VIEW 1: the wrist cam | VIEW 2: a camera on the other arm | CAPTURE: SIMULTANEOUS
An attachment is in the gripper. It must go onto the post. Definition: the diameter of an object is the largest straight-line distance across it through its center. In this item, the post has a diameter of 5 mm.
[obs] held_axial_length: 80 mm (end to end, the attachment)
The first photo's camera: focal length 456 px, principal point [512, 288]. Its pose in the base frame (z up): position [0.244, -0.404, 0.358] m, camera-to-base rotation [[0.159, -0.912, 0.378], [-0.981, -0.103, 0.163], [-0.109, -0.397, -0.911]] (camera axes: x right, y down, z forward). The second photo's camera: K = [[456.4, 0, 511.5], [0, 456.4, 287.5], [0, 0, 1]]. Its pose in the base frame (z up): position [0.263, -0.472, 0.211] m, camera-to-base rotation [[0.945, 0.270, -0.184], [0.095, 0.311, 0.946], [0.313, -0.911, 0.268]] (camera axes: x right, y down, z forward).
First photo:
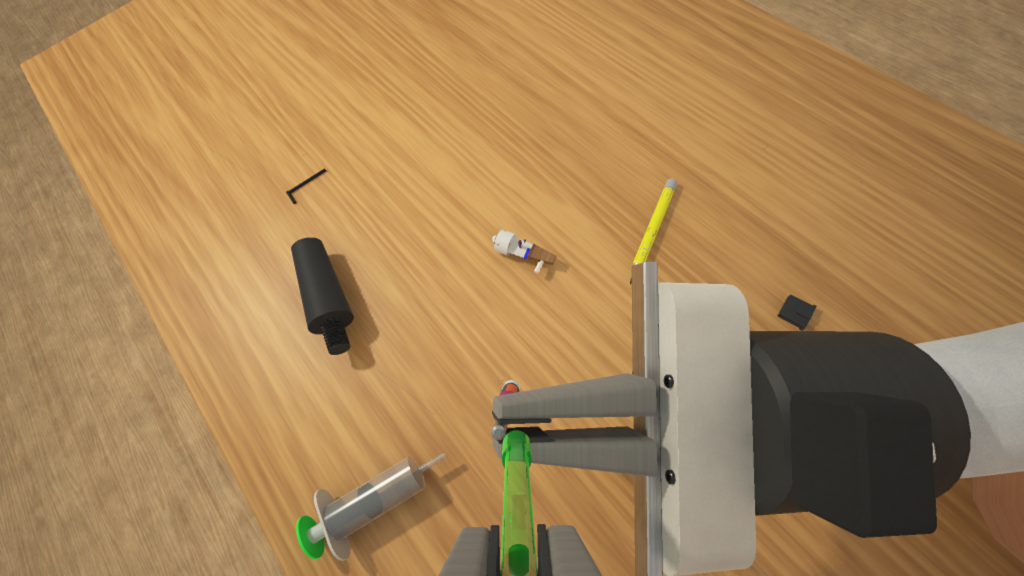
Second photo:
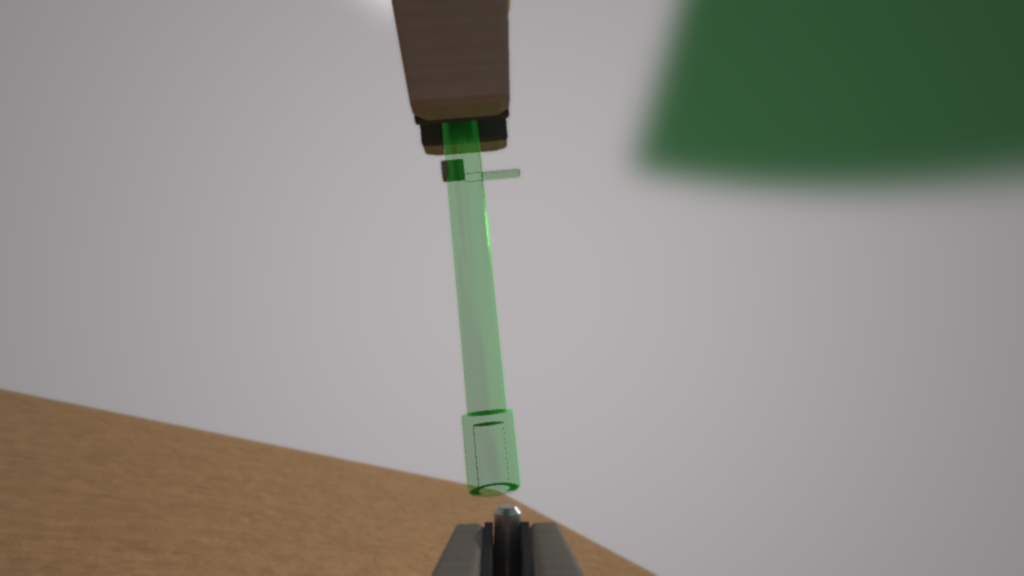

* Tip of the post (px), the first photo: [498, 433]
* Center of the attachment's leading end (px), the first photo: [516, 443]
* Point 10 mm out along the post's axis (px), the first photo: [496, 440]
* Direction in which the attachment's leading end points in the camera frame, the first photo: [0.00, -0.02, 1.00]
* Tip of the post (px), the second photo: [507, 506]
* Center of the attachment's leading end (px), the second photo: [494, 489]
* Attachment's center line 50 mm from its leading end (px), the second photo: [468, 214]
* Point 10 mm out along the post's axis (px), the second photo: [507, 449]
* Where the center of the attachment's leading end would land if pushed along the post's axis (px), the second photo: [494, 516]
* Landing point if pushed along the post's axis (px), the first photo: [516, 440]

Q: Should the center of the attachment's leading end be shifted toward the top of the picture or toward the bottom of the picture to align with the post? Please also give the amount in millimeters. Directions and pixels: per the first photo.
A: Up, 2 mm

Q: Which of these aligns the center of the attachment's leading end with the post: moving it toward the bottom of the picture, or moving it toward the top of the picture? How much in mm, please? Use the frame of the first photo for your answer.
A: Up, 2 mm

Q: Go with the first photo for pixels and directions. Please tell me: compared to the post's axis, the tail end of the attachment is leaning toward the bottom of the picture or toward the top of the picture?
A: Down

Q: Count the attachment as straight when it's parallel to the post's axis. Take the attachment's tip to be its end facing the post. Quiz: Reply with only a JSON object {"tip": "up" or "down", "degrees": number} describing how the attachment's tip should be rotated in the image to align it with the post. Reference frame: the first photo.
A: {"tip": "down", "degrees": 6}
